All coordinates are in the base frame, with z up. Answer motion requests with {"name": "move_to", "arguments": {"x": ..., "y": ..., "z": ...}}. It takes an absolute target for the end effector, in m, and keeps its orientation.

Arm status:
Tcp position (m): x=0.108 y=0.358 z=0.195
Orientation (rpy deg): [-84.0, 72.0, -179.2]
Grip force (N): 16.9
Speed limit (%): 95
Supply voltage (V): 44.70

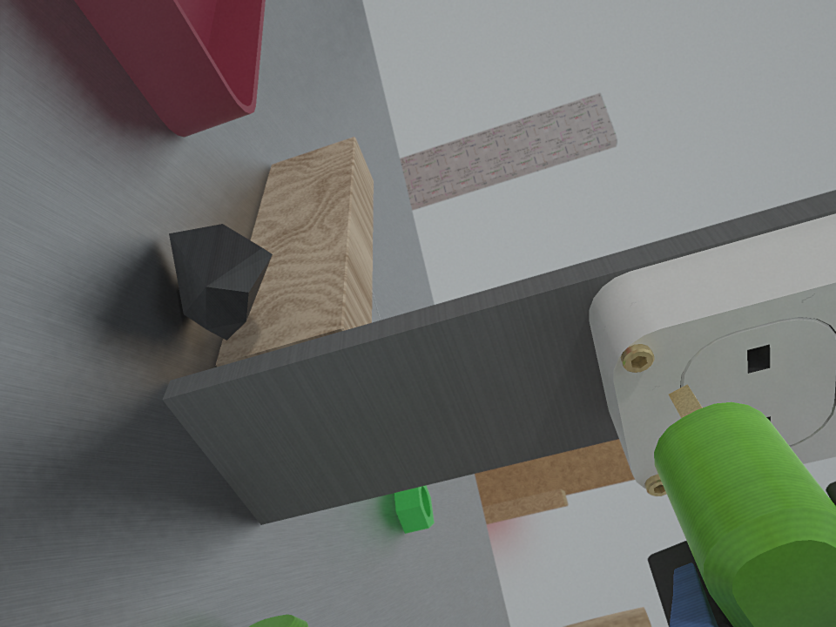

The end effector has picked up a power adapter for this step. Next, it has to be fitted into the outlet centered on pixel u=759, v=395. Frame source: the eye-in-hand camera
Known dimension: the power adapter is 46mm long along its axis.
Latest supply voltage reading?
44.70 V
